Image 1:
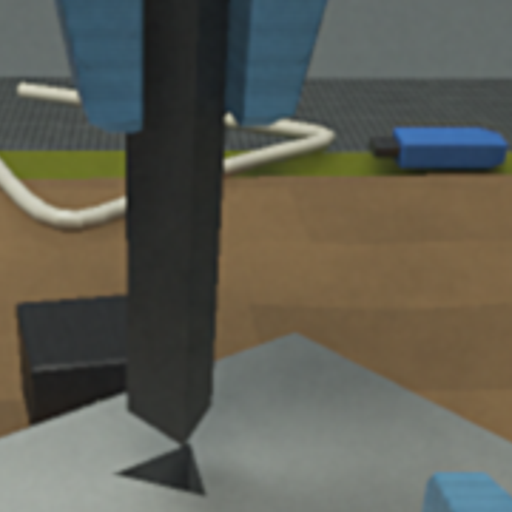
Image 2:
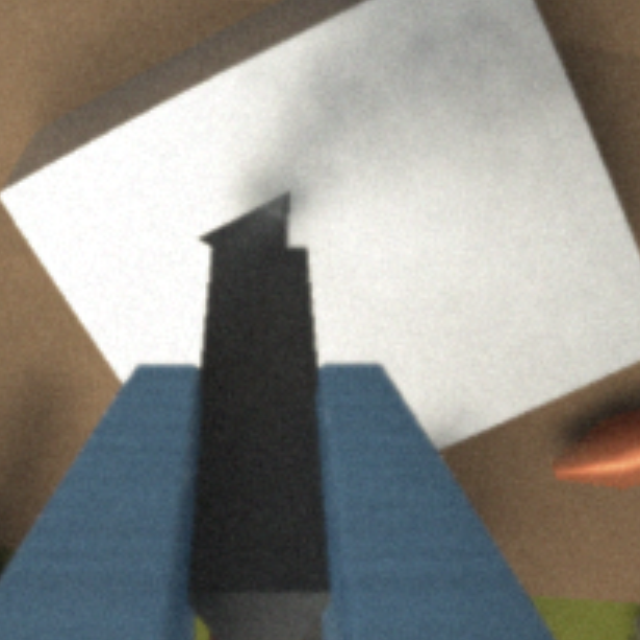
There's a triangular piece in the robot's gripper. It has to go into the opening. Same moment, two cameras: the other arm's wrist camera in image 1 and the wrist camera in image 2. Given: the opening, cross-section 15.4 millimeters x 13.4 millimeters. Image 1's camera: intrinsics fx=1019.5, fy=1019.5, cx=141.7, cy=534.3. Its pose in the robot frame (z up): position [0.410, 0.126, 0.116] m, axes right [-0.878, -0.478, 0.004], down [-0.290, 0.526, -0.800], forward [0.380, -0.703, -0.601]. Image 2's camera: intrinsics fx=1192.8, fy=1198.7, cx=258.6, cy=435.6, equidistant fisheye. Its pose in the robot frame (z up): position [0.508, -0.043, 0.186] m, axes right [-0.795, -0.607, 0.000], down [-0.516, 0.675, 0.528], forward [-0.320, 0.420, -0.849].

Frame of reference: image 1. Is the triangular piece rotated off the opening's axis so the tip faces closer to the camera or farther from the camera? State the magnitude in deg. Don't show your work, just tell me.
0 deg

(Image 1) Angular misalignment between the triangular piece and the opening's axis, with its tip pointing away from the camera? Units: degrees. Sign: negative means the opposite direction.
0

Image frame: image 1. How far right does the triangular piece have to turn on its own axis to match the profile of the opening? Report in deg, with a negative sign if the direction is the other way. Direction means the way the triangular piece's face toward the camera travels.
28

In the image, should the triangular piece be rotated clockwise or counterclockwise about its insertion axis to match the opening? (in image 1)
counterclockwise

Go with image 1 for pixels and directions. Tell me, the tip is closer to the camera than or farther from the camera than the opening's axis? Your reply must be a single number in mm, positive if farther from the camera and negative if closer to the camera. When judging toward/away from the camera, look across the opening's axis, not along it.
-0.6

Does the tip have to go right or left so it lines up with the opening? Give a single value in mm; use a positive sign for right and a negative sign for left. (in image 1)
-0.5
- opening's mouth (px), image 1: (169, 470)
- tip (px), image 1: (174, 420)
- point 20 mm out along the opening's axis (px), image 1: (172, 352)
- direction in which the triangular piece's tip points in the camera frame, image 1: [0.00, 0.80, 0.60]
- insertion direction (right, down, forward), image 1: [0.00, 0.80, 0.60]
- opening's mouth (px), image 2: (256, 240)
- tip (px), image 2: (259, 271)
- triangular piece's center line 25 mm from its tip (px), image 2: (259, 359)
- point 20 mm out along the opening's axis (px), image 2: (256, 301)
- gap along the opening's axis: 9.3 mm
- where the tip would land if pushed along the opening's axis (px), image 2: (259, 245)
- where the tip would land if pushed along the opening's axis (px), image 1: (172, 472)

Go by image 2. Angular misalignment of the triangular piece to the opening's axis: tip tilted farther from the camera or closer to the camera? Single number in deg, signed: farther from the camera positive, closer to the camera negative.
0

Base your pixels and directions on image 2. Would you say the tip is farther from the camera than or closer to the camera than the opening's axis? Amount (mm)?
0.7 mm farther
